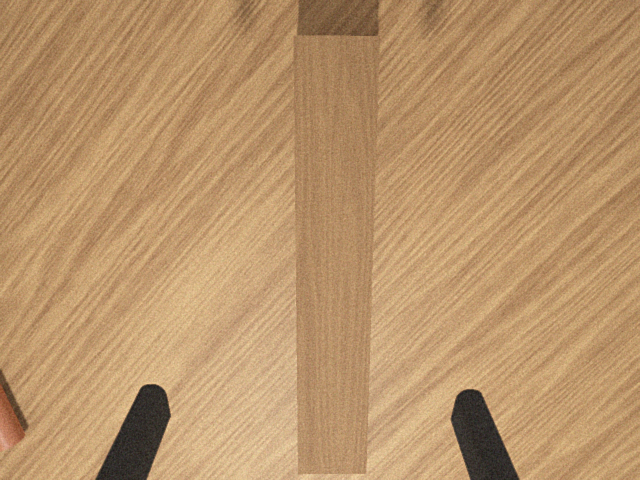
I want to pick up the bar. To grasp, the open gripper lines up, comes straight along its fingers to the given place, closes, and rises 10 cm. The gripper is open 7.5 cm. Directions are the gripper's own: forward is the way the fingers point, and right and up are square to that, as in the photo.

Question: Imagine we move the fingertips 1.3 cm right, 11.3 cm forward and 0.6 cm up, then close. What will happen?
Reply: The fingers miss it, and close on air.

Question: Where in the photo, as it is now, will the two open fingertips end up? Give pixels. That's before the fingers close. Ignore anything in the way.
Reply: (266, 211) and (415, 214)

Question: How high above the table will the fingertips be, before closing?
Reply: 3.6 cm
